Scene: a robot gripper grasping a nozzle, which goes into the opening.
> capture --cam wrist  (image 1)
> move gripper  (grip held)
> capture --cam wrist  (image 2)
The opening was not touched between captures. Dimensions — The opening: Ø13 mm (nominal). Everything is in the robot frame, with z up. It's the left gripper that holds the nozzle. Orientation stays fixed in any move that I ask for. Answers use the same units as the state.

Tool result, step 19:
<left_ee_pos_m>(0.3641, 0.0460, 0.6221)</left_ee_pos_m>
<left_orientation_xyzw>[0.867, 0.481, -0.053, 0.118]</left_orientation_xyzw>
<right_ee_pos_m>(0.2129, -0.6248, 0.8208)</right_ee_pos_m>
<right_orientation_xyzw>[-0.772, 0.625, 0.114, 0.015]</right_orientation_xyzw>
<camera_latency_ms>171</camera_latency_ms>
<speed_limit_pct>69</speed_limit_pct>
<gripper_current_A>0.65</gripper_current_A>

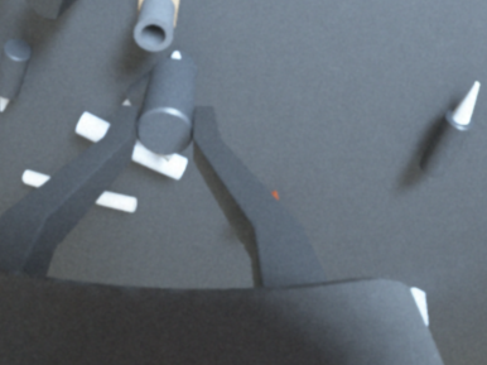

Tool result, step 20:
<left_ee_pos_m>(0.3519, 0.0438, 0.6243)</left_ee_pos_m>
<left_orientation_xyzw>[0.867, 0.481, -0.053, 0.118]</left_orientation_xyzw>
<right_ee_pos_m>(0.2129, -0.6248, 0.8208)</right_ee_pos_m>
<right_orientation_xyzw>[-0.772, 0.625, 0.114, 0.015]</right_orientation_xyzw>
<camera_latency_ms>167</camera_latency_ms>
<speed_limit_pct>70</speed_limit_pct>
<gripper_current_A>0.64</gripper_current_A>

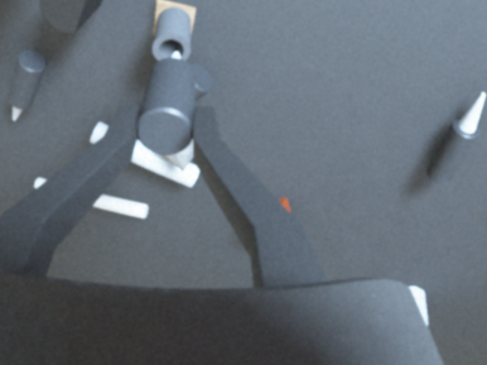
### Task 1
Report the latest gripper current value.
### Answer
0.64 A
